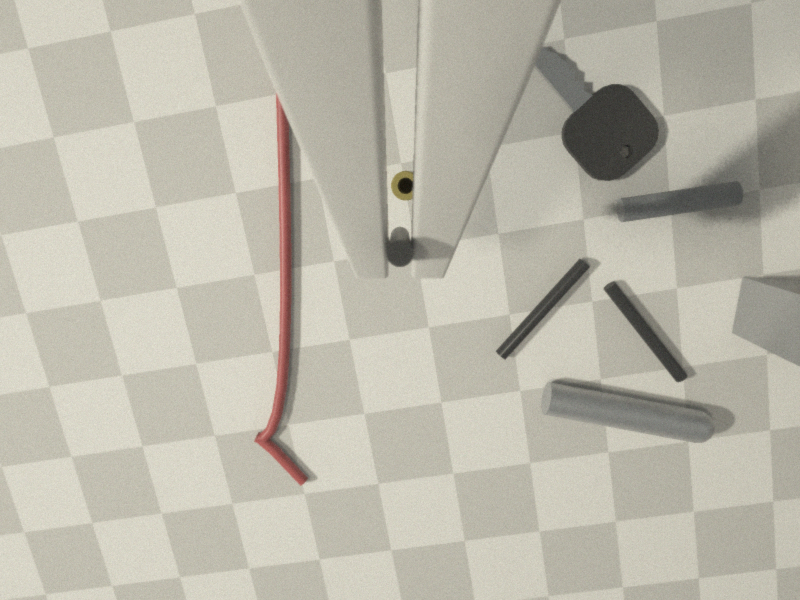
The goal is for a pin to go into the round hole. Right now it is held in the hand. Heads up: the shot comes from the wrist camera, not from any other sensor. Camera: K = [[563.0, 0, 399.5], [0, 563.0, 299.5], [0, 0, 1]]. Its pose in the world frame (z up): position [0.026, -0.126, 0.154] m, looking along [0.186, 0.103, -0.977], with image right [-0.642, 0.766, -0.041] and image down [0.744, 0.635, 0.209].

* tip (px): (400, 236)
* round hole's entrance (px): (405, 185)
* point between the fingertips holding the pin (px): (400, 259)
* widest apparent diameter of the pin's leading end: 19 px
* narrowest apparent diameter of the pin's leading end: 19 px
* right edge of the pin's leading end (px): (409, 236)
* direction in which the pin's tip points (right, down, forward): [0.00, -0.18, 0.98]

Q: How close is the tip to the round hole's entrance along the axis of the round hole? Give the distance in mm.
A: Unclear from nearly end-on: about 25 to 43 mm. A side view would settle it.
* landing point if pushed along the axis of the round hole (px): (405, 223)
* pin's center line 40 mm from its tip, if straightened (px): (390, 259)

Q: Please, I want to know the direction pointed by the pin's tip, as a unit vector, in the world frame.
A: [0.05, -0.01, -1.00]

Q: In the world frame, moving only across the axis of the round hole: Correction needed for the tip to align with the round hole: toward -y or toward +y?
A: -y

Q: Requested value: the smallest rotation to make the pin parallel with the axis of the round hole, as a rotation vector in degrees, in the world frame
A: [1, 3, 0]

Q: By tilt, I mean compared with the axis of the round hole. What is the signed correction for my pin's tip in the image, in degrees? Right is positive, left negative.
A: 2°

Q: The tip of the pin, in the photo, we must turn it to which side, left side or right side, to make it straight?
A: right

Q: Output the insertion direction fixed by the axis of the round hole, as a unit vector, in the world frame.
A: [0.00, 0.00, -1.00]

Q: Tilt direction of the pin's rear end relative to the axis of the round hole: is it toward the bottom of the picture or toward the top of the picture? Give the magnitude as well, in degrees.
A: up, 2 deg

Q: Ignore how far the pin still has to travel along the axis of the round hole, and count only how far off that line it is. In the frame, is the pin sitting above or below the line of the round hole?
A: Below

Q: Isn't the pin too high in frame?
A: No
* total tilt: 3 deg
